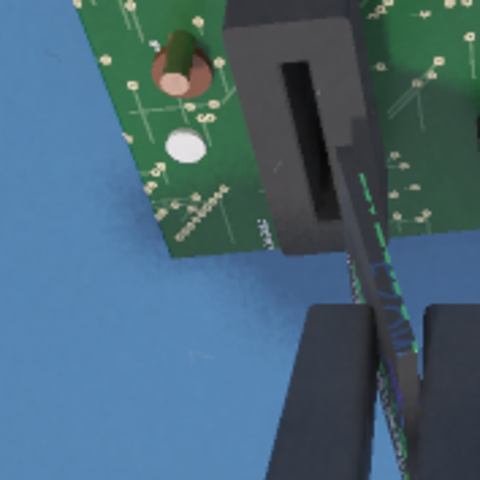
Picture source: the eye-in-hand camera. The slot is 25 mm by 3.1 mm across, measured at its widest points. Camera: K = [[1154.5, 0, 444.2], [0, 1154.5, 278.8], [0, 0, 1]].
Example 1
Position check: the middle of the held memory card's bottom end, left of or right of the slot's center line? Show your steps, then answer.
Leading end at (352, 223), slot at (312, 148)
Gap along the axis ≈ 6.8 mm
Pushed straight in, it lands at (352, 184)
Its miss has a component of 40.5 px right
Scale that way ≈ 8.24 px/mm
Offset = 40.5 / 8.24 = 4.9 mm
Answer: right

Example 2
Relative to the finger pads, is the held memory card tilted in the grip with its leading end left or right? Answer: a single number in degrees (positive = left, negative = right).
16

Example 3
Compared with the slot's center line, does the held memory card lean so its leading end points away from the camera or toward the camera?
away

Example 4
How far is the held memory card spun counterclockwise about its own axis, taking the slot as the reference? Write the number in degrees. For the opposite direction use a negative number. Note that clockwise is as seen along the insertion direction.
-4

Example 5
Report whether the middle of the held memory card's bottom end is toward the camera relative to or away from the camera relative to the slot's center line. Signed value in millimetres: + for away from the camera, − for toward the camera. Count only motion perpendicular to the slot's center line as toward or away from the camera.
5.7

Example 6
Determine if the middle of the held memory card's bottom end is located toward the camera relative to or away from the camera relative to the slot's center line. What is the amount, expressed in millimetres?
5.7 mm away

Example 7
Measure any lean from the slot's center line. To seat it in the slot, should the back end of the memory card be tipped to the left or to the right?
left

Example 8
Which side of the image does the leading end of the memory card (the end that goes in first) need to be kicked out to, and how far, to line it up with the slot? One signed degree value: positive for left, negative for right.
-11°

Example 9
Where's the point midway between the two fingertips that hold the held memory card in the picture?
(401, 336)

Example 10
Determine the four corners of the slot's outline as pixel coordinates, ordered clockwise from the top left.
(279, 65), (307, 62), (341, 221), (317, 223)

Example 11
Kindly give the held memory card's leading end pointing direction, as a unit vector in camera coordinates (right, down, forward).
[-0.25, -0.69, 0.68]

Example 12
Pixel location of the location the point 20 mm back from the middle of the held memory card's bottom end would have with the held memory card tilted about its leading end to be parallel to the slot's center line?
(350, 352)
